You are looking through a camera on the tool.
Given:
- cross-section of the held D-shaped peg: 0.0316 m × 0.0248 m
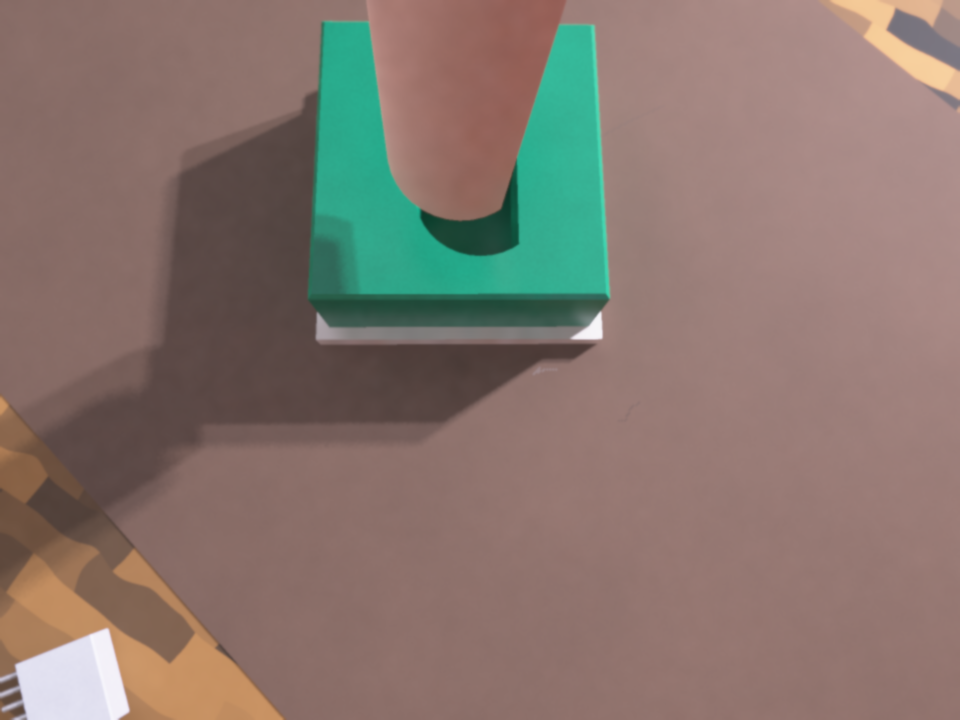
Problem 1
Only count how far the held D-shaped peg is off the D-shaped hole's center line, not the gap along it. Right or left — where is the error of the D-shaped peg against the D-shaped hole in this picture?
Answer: Left
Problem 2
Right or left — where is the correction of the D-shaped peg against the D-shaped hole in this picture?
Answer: Right
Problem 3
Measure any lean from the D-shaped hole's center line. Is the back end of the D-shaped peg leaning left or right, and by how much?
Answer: Right, 3°
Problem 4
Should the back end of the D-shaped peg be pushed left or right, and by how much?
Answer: Left, 3°
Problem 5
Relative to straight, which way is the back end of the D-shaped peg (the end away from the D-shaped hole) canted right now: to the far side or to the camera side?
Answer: Camera side
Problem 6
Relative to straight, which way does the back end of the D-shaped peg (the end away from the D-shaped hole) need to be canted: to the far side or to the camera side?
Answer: Far side
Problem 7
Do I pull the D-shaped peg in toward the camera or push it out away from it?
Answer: Push it out away from the camera, 1.6 mm.
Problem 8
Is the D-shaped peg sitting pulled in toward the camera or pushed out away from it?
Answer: Pulled in toward the camera, 1.6 mm.
